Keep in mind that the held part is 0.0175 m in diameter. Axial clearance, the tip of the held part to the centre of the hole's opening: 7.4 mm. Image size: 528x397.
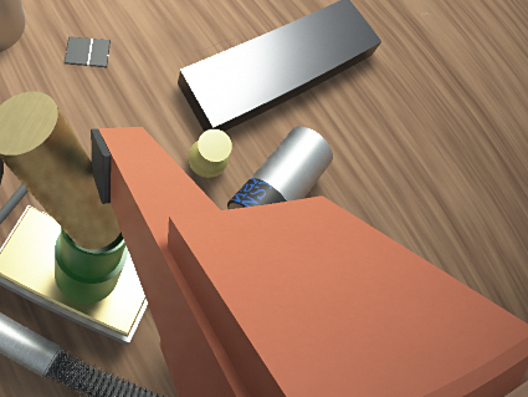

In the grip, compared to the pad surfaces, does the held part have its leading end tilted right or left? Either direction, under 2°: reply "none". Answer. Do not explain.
Right

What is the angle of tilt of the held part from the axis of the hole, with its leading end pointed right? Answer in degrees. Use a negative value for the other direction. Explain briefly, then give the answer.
Leading end at (95,223)
50 mm back along its center line: (29,133)
If it were straight, that would be at (111,132)
The difference has a component of 81.4 px left
At about 4.44 px/mm, that's 81.4 / 4.44 = 18.3 mm
Its rear end leans asin(18.3 / 50) = 21° that way, so its leading end points right
=> 21

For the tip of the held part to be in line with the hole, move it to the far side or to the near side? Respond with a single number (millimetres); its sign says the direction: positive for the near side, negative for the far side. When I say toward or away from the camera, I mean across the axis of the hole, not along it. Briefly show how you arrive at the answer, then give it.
Leading end at (95,223), hole at (96,224)
Gap along the axis ≈ 7.4 mm
Pushed straight in, it lands at (94,232)
Its miss has a component of 8.5 px to the near side
Scale that way ≈ 2.81 px/mm
Offset = 8.5 / 2.81 = 3.0 mm
=> -3.0

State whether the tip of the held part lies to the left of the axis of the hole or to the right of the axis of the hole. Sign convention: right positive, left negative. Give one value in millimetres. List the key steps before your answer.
Leading end at (95,223), hole at (96,224)
Gap along the axis ≈ 7.4 mm
Pushed straight in, it lands at (94,232)
Its miss has a component of 0.4 px left
Scale that way ≈ 3.12 px/mm
Offset = 0.4 / 3.12 = 0.1 mm
=> -0.1
